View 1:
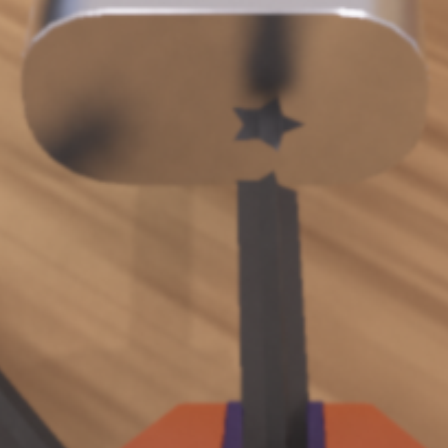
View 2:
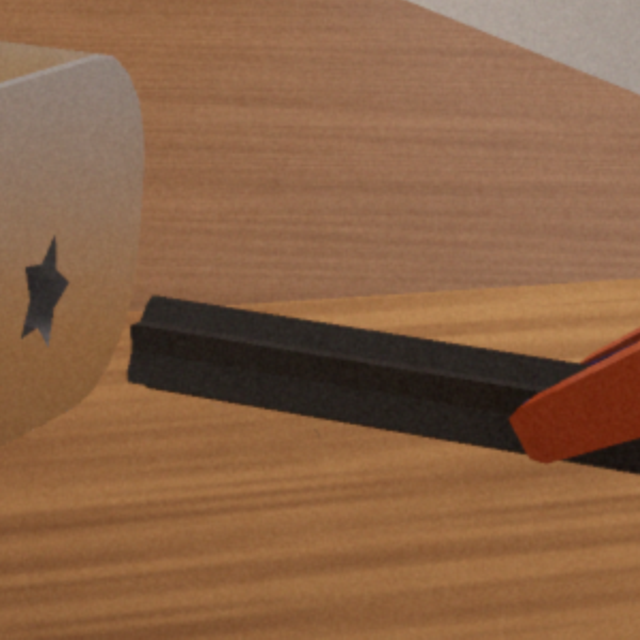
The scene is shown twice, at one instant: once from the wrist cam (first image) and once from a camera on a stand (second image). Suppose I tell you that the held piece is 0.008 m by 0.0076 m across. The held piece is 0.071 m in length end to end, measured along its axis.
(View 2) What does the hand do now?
Swing the held piece's tail end 2° towards the camera, pivoting on its tip. Move the held piece 2.7 mm up in the image and 0.6 mm towards the camera. Then push it straight in.
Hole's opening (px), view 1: (265, 124)
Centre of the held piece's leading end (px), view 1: (263, 189)
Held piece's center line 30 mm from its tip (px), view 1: (271, 390)
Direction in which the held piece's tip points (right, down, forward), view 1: [-0.04, -0.69, 0.73]
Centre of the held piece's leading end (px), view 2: (139, 344)
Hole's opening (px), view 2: (44, 293)
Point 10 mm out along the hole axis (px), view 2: (155, 313)
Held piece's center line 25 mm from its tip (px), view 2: (442, 395)
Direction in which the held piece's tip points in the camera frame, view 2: [-0.87, -0.11, 0.48]
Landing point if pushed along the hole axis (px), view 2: (41, 326)
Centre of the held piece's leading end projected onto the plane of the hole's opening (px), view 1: (265, 139)
